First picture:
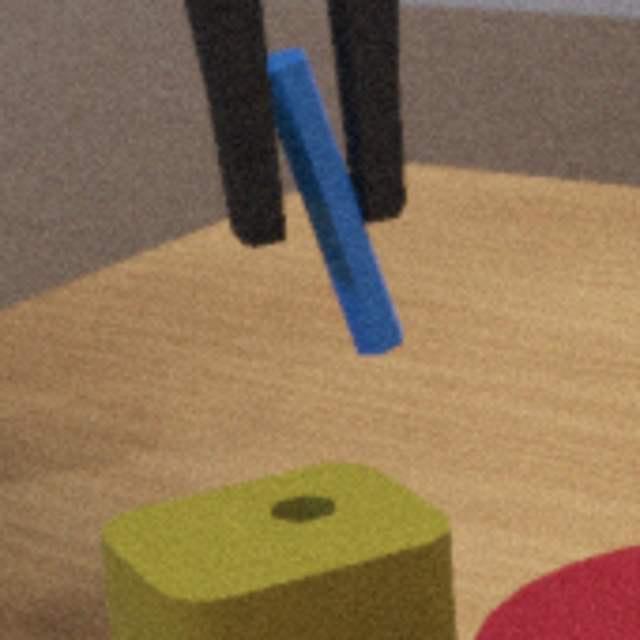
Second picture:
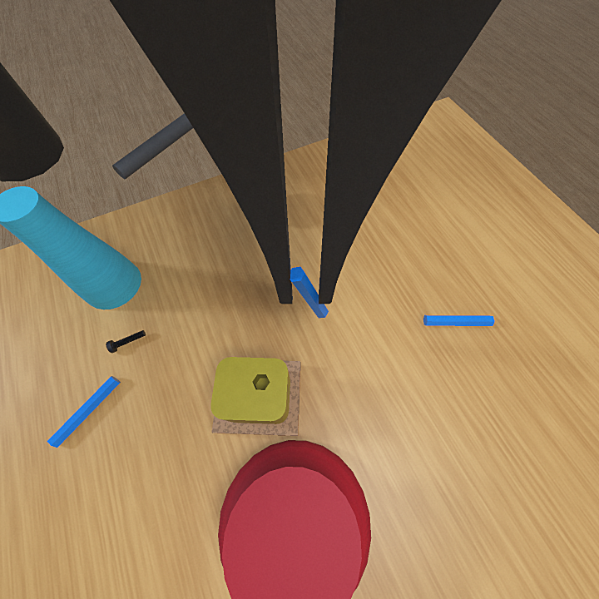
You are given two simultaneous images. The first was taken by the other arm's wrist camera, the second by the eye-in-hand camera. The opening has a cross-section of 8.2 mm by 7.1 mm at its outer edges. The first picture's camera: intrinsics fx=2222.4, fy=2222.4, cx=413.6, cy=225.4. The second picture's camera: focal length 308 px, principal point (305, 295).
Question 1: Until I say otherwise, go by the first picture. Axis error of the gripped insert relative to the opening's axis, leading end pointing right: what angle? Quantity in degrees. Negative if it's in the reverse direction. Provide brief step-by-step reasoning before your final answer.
Leading end at (380, 343)
30 mm back along its center line: (308, 140)
If it were straight, that would be at (365, 119)
The difference has a component of 59.3 px left
At about 7.93 px/mm, that's 59.3 / 7.93 = 7.5 mm
Its tail end leans asin(7.5 / 30) = 14° that way, so its leading end points right
=> +14
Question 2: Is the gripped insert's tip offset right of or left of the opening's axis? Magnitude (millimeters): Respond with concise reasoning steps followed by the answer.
Leading end at (380, 343), opening at (303, 508)
Gap along the axis ≈ 4.6 mm
Pushed straight in, it lands at (382, 376)
Its miss has a component of 88.2 px right
Scale that way ≈ 8.21 px/mm
Offset = 88.2 / 8.21 = 10.7 mm
=> right, 10.7 mm
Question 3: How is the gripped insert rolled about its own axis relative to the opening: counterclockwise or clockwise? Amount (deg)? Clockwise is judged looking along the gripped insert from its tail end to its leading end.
counterclockwise, 2°
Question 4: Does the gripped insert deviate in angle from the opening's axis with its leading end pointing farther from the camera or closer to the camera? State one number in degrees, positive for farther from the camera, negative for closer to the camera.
+8
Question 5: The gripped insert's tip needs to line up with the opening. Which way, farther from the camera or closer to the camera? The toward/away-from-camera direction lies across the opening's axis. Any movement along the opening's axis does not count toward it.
closer
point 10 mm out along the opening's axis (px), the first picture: (296, 425)
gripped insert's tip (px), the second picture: (321, 312)
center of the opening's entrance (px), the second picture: (261, 382)
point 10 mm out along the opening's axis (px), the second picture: (258, 378)
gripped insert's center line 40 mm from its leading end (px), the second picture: (297, 275)
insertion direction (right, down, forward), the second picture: [0.00, 0.43, 0.90]
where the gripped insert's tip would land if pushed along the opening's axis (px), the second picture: (321, 315)
